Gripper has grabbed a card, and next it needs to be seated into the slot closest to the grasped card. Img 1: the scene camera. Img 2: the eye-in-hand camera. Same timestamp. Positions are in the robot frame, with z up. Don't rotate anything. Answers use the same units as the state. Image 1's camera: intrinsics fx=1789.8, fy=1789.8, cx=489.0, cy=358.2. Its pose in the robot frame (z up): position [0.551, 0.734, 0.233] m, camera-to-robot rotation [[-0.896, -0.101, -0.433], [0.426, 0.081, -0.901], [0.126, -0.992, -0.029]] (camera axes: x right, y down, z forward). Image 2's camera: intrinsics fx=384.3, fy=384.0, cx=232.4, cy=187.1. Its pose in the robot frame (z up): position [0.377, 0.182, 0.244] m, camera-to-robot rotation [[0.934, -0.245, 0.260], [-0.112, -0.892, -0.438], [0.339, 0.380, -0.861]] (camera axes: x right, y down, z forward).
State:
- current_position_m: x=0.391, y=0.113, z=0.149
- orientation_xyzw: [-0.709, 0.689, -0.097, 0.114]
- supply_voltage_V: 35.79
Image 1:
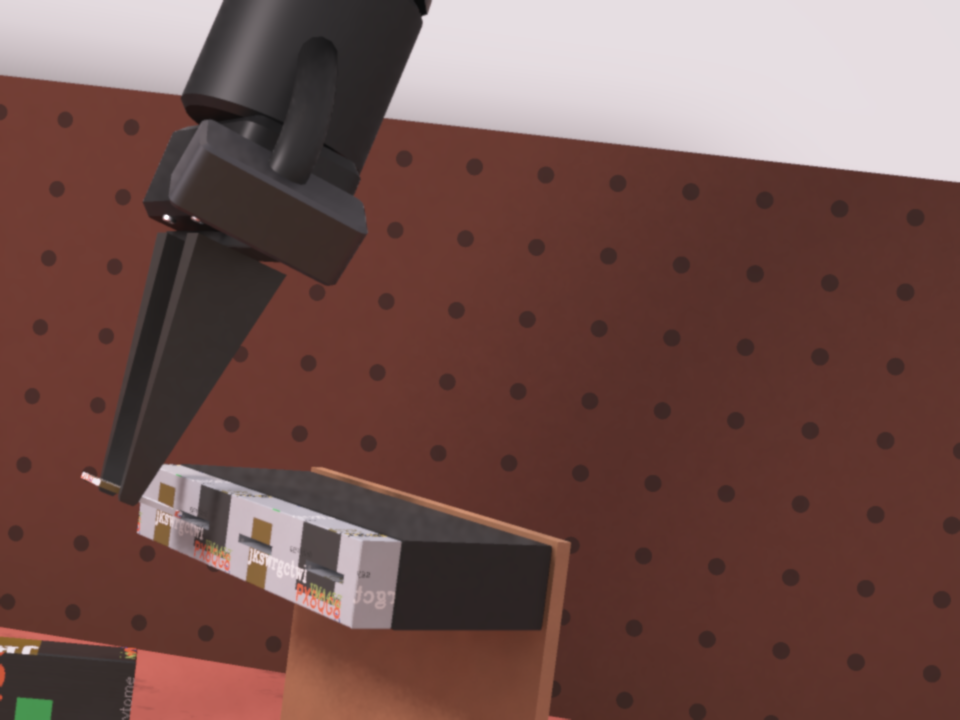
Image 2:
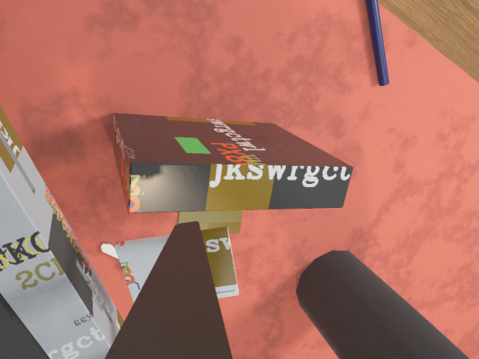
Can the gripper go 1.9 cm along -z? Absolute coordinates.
x=0.391, y=0.113, z=0.130
